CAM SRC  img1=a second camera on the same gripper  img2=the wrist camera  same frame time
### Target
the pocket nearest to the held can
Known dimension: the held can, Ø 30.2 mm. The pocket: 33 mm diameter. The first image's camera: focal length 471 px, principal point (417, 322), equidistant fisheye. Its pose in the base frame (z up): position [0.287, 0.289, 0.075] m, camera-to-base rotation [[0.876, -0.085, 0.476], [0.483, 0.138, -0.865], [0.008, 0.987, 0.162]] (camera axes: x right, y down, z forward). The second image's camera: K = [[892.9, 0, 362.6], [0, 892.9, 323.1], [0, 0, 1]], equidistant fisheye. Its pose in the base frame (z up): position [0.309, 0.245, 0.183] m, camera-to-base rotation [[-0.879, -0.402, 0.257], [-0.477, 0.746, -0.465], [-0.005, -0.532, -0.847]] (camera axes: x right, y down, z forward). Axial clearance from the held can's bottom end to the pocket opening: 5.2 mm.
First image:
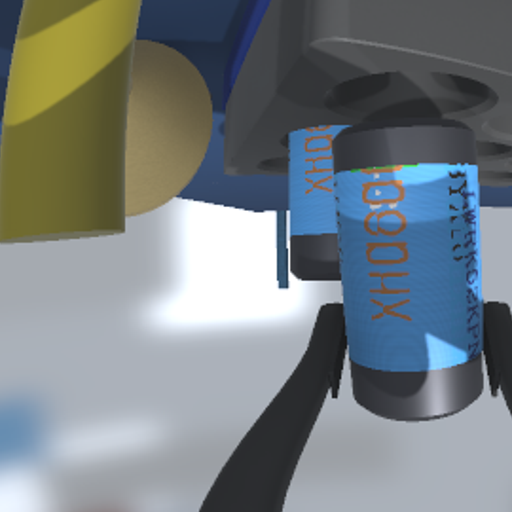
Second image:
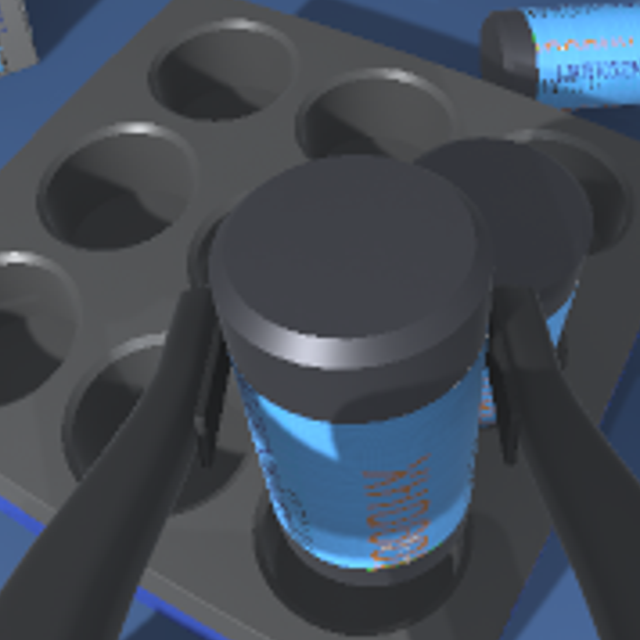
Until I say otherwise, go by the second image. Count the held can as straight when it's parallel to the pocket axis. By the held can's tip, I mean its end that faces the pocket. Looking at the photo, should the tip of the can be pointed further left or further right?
It should be pointed further left.
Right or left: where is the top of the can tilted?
left
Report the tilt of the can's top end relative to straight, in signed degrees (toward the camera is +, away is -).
-6°
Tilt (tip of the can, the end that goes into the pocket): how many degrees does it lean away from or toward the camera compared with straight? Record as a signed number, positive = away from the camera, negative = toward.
-6°
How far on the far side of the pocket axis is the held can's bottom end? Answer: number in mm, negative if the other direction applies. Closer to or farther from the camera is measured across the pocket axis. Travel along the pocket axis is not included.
3
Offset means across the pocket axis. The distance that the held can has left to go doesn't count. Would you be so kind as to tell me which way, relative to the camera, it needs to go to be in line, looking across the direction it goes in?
Toward the camera
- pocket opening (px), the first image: (410, 101)
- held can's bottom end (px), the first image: (403, 128)
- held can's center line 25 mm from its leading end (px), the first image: (409, 244)
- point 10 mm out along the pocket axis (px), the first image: (411, 147)
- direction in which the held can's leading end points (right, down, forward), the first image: [-0.05, -0.96, -0.26]
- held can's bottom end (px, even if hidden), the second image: (373, 502)
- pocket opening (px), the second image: (363, 528)
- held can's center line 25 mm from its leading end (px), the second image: (365, 419)
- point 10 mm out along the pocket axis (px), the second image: (362, 507)
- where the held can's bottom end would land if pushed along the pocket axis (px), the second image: (373, 513)
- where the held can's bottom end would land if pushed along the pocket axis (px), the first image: (403, 105)
